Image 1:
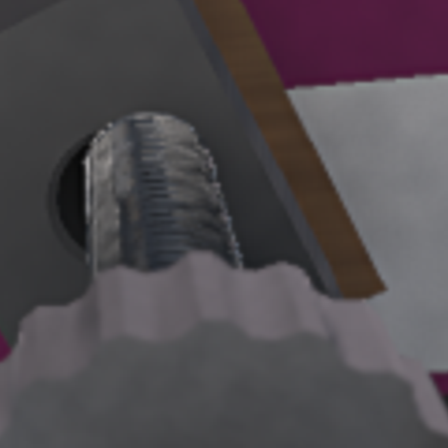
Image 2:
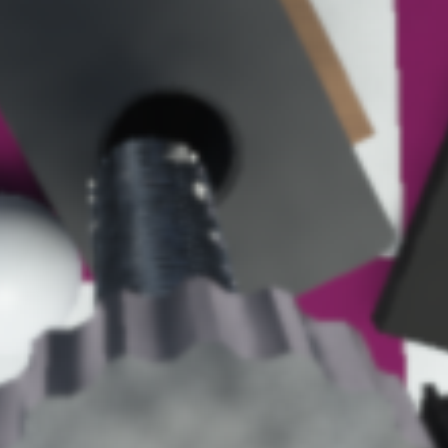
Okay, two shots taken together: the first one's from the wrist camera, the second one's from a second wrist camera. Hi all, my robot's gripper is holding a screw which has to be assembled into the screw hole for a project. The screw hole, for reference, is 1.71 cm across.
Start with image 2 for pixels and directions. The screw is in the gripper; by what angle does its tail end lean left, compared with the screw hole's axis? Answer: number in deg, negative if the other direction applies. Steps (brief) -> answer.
Tip at [149, 191]
50 mm back along its center line: [174, 357]
If it were straight, that would be at [174, 357]
The difference has a component of 0.0 px right
At about 10.11 px/mm, that's 0.0 / 10.11 = 0.0 mm
Its tail end leans asin(0.0 / 50) = 0° that way
So: 0

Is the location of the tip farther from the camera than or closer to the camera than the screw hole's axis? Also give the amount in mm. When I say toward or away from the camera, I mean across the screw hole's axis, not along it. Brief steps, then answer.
Image 2: tip at [149, 191], screw hole at [170, 155]
Image 1: tip at [148, 170], screw hole at [125, 201]
Let g be the gap along the axis, d the offset away from image 2's camera, and s the offset to the right in image 2
s ≈ -3.5 mm
In image 2 it looks 4.2 mm out along the axis: 0.31 g + 0.95 d + 0.03 s = 4.2
In image 1 it looks -3.4 mm out along the axis: 0.34 g - 0.94 d + 0.07 s = -3.4
Solving: g = 1.7 mm, d = 4.0 mm
So: 4.0 mm farther
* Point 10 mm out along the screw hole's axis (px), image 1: [128, 229]
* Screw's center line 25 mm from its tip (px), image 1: [160, 244]
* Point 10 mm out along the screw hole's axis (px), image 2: [175, 179]
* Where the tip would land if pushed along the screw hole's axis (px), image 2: [148, 187]
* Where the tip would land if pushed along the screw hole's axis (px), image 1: [148, 166]
